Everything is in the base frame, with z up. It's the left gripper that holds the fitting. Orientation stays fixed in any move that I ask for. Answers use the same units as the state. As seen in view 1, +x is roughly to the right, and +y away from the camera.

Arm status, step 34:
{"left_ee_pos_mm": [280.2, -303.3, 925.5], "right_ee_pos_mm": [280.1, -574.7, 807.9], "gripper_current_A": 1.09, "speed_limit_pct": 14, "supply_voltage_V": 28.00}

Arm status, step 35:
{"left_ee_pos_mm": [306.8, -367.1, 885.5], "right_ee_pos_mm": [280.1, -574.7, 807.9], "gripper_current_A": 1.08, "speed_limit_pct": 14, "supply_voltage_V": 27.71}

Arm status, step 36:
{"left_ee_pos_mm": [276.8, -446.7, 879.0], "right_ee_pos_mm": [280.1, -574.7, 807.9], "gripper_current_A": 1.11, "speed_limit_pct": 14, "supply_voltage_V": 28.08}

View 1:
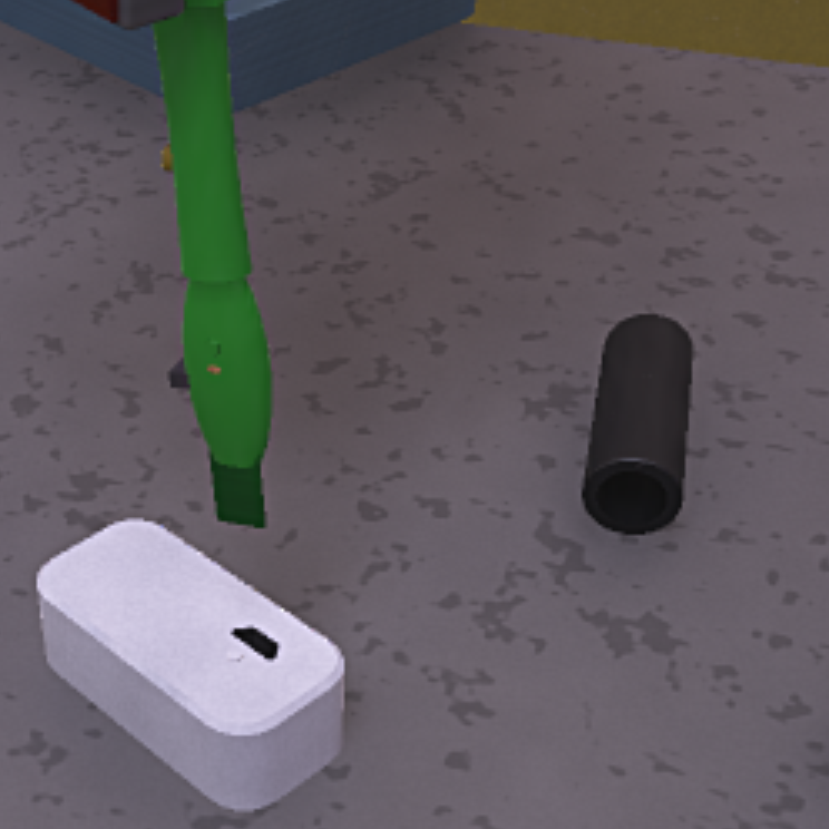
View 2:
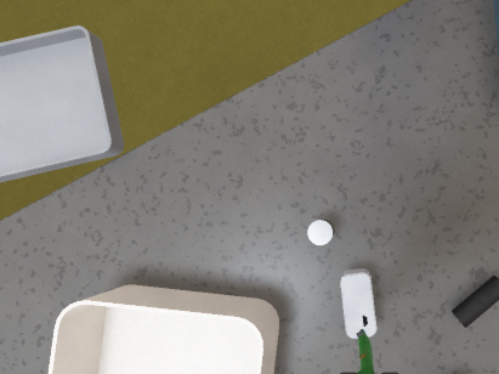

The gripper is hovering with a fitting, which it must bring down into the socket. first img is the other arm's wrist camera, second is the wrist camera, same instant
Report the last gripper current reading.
1.11 A

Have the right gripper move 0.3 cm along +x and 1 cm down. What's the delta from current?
[3.0, 0.0, -10.0]

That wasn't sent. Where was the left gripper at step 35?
[306.8, -367.1, 885.5]
